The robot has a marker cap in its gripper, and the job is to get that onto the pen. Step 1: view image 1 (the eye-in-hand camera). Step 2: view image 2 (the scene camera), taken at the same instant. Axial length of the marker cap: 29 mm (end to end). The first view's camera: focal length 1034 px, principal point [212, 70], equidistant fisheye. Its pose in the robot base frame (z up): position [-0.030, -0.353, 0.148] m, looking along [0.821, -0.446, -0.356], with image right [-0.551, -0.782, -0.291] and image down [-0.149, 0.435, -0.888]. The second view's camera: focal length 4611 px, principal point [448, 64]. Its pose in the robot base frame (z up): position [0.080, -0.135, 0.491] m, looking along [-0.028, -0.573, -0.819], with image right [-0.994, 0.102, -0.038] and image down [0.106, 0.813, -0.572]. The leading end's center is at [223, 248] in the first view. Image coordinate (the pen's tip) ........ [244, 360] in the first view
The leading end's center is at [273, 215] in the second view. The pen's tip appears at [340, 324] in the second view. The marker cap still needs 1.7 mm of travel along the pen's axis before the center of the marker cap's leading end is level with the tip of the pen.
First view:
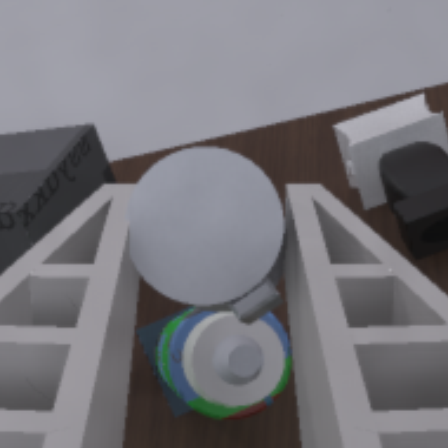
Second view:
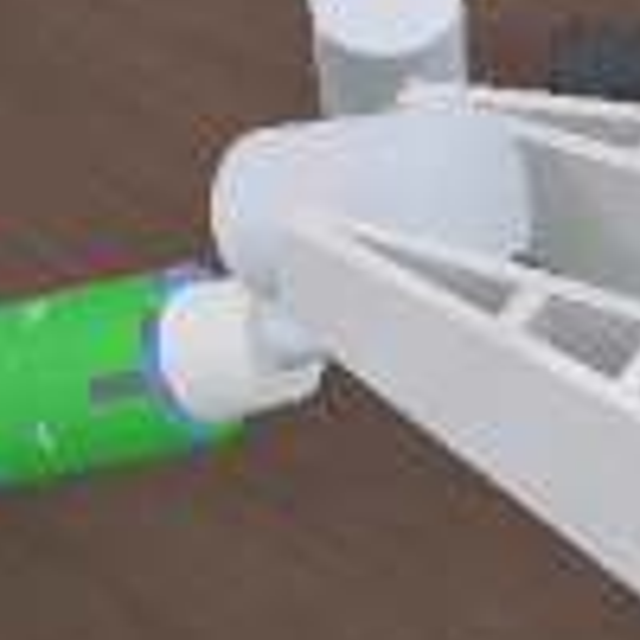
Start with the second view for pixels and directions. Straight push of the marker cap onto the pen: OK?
No. Tilt the marker cap's tail end 4.4° up in the image and 9.1° farther from the camera, pivoting on its leading end. Move the marker cap 13 mm down in the image and 10 mm farther from the camera. Then slide it straight on.
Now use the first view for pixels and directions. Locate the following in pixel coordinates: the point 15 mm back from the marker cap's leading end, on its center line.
[214, 237]
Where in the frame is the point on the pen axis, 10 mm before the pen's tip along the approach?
[252, 361]
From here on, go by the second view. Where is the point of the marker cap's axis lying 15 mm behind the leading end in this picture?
[370, 203]
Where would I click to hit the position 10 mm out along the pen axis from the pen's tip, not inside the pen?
[412, 309]
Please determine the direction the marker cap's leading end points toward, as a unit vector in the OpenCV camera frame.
[-0.71, 0.10, 0.69]
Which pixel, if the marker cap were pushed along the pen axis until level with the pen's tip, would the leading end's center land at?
[260, 217]
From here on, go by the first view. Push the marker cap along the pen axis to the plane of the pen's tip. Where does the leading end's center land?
[222, 249]
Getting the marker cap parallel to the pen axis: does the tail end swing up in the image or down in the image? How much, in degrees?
0.0°
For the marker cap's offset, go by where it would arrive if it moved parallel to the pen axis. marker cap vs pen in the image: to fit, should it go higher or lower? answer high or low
low
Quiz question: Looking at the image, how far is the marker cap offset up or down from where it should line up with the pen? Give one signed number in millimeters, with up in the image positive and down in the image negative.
+16 mm
